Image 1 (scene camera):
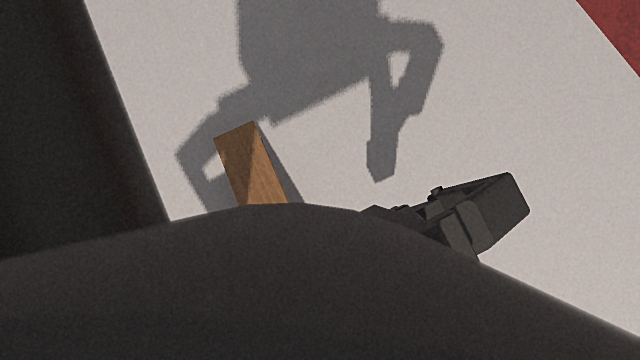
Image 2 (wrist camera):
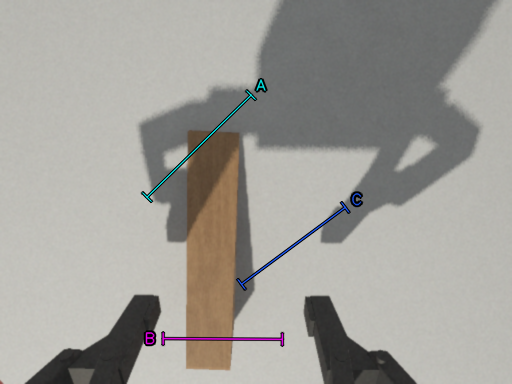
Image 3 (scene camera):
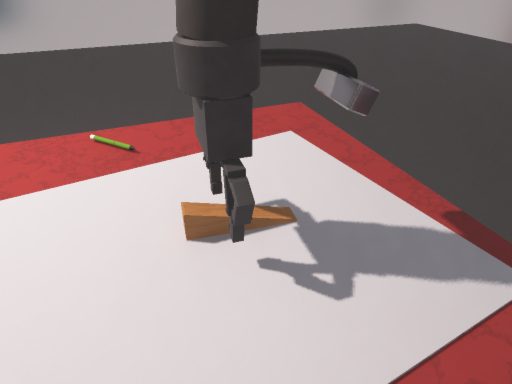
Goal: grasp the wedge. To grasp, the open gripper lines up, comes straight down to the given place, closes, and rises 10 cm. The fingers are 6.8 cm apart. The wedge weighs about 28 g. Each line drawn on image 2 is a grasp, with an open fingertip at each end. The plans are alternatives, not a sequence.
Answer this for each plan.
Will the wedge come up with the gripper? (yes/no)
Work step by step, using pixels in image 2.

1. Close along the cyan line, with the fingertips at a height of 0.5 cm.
Open fingertips: (147, 197) and (251, 95)
Way in: clear.
The fingers overlap it by 0.2 cm from their tips.
They meet a corner or a slope.
That's too steep for friction to hold.
Answer: no

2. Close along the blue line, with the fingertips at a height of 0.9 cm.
Open fingertips: (241, 284) and (345, 207)
Way in: a finger hits the wedge at (230, 325).
Answer: no
